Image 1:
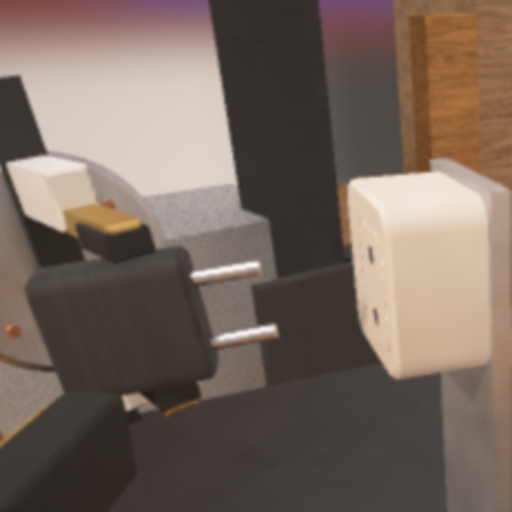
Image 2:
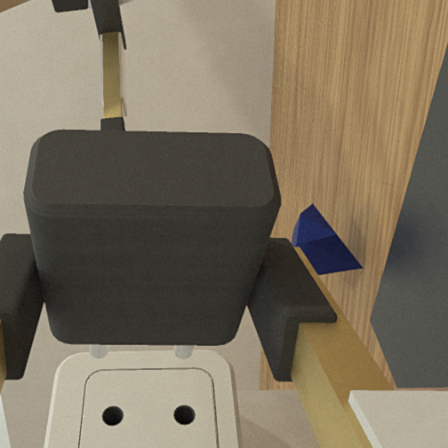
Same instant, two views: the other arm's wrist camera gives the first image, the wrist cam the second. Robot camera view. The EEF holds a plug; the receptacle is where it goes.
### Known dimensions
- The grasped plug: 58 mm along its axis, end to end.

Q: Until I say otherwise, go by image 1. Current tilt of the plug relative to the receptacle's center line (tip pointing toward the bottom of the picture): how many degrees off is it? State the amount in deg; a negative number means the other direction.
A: -3
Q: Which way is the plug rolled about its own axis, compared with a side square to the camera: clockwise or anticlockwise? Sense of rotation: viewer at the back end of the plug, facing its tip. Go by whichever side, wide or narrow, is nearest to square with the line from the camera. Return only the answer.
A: clockwise
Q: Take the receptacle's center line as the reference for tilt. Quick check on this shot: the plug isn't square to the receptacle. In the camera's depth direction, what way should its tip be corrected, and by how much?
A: Away from the camera, 9°
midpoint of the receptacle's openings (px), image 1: (373, 286)
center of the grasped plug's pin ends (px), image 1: (269, 299)
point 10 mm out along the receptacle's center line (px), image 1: (339, 291)
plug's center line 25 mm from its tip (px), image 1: (178, 316)
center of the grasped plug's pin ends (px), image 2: (141, 351)
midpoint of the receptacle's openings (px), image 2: (148, 415)
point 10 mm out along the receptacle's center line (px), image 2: (146, 396)
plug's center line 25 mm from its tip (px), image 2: (145, 291)
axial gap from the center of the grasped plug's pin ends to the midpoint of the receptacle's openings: 30.0 mm
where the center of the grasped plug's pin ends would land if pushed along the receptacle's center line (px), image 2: (148, 415)
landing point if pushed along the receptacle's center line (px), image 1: (373, 286)
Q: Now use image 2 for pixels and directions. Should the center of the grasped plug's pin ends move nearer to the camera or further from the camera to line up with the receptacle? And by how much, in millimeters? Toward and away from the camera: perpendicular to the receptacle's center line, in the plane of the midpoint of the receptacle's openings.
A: 0.1 mm further
